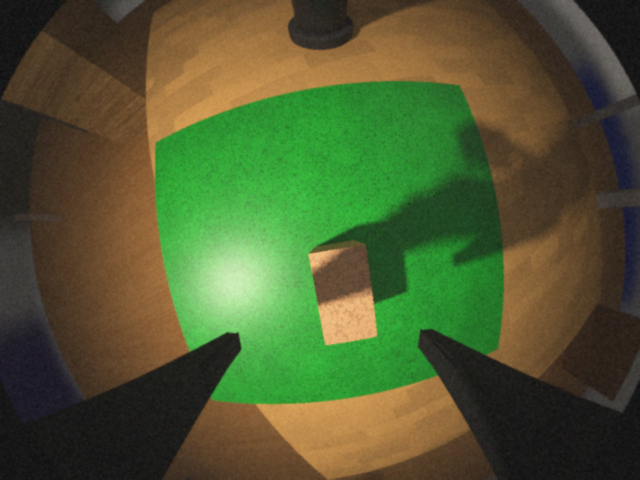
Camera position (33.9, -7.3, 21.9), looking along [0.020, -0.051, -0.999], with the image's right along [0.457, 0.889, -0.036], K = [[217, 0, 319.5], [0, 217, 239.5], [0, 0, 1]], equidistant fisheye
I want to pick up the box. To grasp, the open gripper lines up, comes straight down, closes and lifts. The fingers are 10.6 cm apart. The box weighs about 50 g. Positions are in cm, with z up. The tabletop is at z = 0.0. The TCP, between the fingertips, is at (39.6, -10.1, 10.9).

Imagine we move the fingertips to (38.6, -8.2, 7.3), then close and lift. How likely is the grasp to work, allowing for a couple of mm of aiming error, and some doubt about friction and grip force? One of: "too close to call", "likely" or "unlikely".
unlikely
